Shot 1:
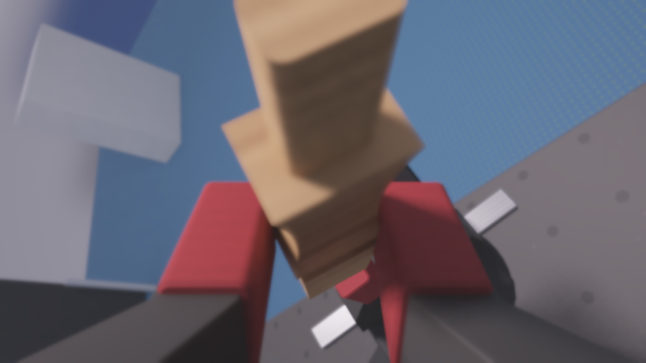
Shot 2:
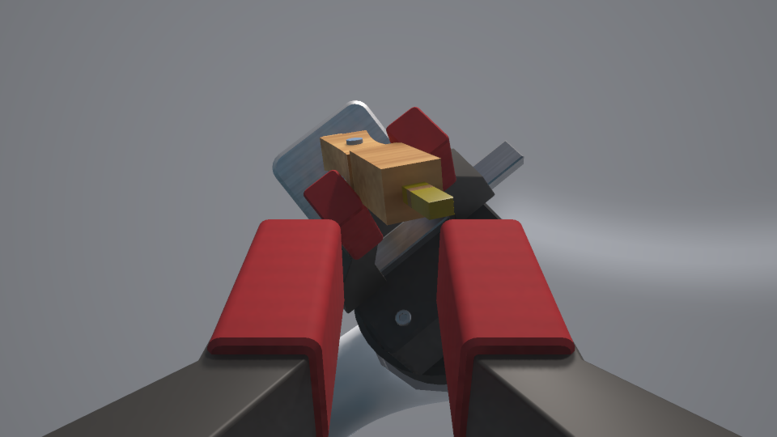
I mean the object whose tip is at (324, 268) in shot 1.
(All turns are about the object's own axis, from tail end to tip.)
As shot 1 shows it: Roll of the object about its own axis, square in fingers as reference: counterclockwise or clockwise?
Counterclockwise

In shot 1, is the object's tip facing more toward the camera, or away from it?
Away
